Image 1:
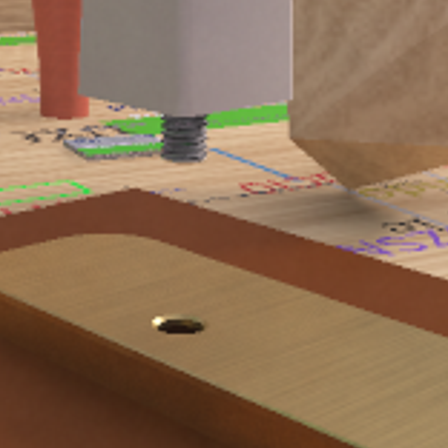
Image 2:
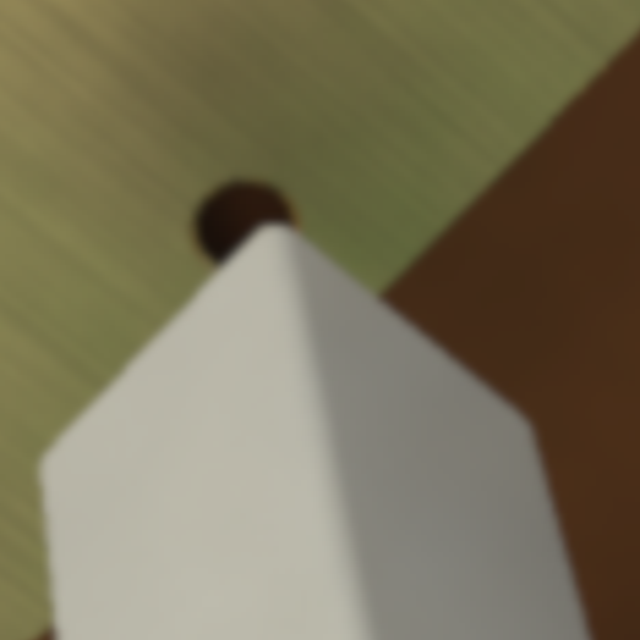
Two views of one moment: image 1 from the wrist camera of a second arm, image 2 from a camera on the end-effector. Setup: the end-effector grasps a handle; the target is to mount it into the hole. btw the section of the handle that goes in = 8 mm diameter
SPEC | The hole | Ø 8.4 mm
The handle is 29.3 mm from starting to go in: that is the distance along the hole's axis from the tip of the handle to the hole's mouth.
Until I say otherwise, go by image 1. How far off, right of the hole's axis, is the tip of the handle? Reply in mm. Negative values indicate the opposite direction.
0

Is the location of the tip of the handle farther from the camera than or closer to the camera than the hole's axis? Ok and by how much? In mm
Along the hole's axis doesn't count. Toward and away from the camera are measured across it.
0 mm

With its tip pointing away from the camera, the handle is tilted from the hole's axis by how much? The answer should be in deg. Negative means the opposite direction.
0

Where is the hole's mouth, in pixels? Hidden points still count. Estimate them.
x=180, y=324

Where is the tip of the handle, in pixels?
x=183, y=158

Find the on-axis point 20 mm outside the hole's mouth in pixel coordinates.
x=182, y=212

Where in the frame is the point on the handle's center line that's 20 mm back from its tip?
x=186, y=39

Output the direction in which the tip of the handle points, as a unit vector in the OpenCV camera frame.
[-0.02, 0.98, 0.21]

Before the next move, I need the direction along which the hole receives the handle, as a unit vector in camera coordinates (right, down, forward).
[-0.02, 0.98, 0.21]

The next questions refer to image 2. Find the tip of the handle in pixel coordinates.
x=273, y=385

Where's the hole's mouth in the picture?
x=245, y=231

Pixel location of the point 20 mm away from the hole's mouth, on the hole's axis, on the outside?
x=264, y=332

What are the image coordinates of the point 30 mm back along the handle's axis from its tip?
x=311, y=592

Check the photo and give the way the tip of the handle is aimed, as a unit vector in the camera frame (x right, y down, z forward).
[0.00, -0.39, 0.92]

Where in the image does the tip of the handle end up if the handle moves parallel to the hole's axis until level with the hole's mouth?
x=244, y=231

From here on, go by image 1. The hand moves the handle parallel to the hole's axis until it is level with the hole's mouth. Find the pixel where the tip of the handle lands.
x=180, y=324
